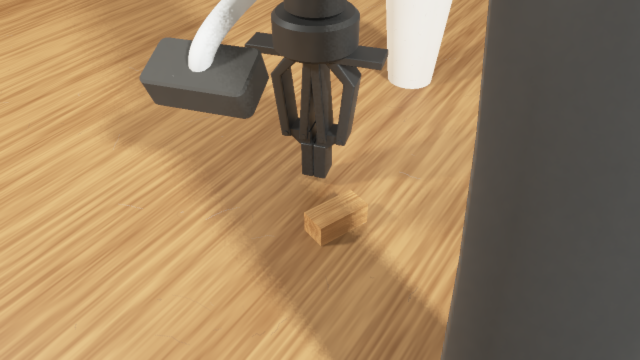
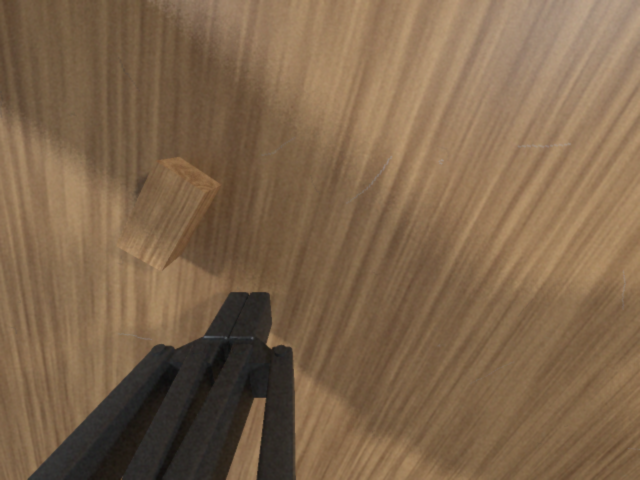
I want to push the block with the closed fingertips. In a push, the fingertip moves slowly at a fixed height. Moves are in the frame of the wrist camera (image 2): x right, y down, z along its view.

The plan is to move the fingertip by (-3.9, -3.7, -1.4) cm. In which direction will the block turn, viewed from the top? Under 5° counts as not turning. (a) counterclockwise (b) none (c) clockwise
c

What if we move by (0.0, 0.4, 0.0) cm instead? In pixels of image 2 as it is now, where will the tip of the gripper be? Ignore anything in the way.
(251, 316)

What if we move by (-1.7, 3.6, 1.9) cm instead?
(231, 361)
